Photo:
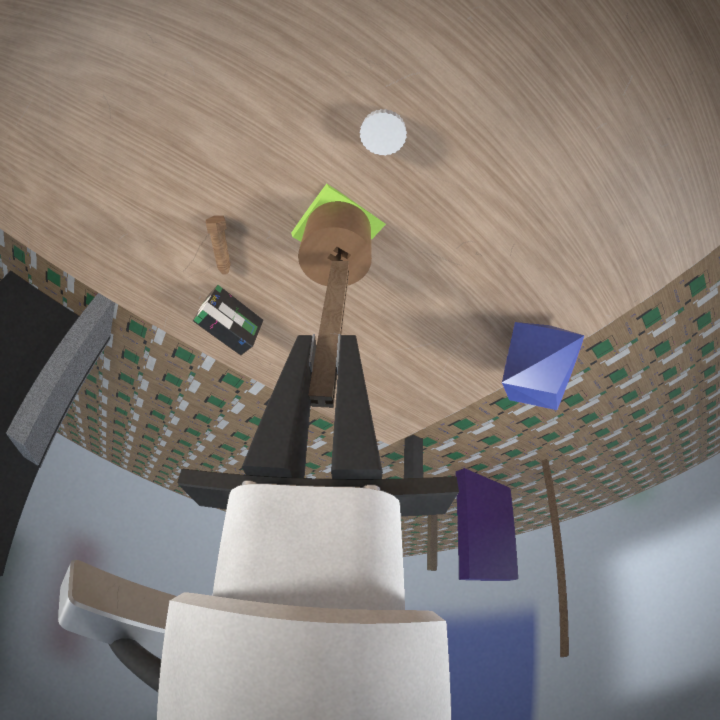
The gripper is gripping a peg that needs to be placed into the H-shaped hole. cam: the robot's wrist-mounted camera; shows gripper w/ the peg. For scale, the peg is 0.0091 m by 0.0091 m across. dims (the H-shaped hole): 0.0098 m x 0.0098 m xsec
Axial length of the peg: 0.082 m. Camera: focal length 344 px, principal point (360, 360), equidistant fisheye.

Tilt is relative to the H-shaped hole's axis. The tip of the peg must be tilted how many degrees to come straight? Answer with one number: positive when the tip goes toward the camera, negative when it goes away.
-3°
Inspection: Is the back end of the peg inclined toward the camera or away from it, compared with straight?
The back end is inclined 3° away from the camera.
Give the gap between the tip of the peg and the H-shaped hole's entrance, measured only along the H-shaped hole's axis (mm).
7.9 mm
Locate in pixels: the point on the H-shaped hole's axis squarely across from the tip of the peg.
(338, 264)
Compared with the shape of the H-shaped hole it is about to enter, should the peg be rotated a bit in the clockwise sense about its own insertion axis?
Yes
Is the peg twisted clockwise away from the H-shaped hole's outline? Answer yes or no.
No
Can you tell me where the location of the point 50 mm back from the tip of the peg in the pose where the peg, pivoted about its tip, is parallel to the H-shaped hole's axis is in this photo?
(334, 334)
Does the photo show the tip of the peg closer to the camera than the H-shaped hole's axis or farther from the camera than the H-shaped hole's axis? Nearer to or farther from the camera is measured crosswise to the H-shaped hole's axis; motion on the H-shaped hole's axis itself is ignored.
farther
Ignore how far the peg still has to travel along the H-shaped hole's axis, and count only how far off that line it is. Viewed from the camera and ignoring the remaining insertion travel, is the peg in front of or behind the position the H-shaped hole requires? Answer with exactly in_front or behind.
behind
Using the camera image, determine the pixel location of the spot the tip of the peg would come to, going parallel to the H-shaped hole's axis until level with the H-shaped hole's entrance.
(341, 259)
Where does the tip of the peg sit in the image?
(340, 267)
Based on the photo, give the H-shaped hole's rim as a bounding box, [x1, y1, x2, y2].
[328, 246, 350, 266]
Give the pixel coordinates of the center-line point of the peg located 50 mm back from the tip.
(330, 338)
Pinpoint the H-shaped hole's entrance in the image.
(339, 256)
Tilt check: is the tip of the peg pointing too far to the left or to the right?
right
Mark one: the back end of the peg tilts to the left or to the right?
left
